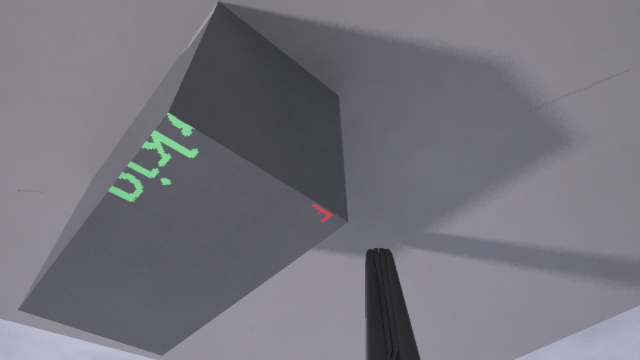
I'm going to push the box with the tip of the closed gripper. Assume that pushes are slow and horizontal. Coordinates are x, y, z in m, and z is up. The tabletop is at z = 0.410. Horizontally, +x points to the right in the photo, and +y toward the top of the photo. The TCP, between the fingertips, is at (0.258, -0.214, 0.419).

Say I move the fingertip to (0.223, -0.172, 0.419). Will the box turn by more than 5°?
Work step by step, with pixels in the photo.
The push goes from (377, 255) to (238, 141).
In the photo, it goes mostly left.
The center of mass is at (187, 196). Projected to the push's height, it's at (197, 164).
The push's line passes above the center of mass.
Pushing left, above the center of mass, turns it counterclockwise.
Answer: Yes.

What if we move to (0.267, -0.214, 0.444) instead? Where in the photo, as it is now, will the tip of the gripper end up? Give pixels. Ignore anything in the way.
(424, 337)
